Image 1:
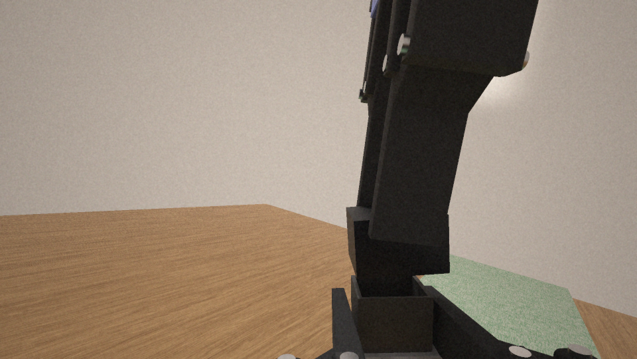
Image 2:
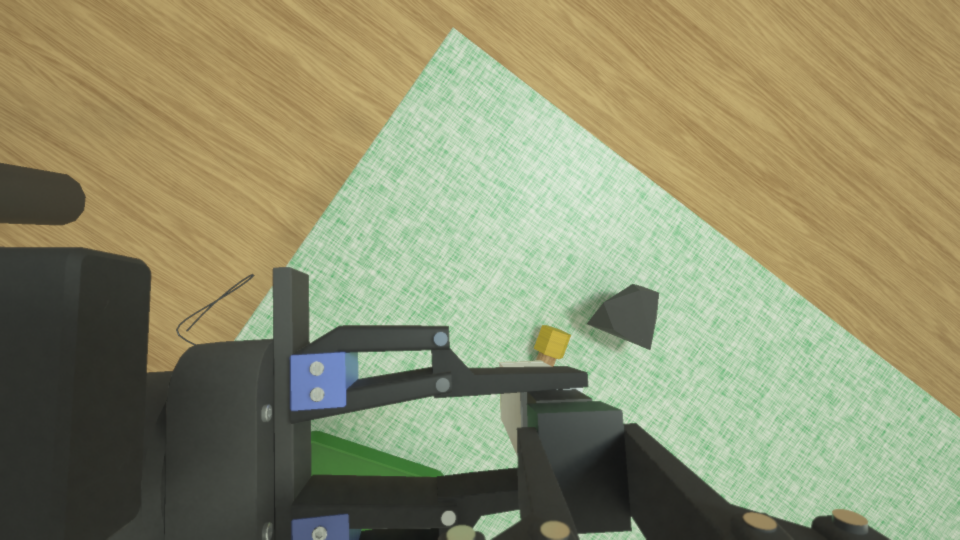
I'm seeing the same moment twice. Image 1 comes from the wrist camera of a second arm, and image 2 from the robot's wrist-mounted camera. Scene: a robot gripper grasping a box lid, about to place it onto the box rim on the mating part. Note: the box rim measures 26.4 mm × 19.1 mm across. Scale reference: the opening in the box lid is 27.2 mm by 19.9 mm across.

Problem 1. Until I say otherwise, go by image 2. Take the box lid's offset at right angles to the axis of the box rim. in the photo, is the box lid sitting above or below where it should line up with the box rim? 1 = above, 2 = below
2
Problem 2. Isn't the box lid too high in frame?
No
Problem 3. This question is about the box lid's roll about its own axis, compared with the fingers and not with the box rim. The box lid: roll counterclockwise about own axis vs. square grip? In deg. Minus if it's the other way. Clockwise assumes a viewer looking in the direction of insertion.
0
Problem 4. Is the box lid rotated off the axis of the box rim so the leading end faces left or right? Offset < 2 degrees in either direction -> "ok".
ok
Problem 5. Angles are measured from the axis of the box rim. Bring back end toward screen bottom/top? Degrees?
Toward screen bottom, 3°
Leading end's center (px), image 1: (393, 263)
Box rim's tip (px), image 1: (388, 285)
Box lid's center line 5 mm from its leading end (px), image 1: (393, 250)
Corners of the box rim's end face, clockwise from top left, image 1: (351, 275), (414, 274), (433, 297), (357, 298)
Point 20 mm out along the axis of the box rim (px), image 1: (389, 234)
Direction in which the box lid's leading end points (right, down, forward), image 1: [0.07, 0.99, 0.11]
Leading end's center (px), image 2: (566, 452)
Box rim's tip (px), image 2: (566, 440)
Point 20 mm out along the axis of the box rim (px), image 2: (583, 459)
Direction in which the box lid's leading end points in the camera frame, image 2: [-0.05, 0.15, 0.99]
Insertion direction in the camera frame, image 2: [-0.05, 0.10, 0.99]
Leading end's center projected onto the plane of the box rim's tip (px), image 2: (558, 443)
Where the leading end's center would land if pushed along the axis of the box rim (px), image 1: (393, 288)
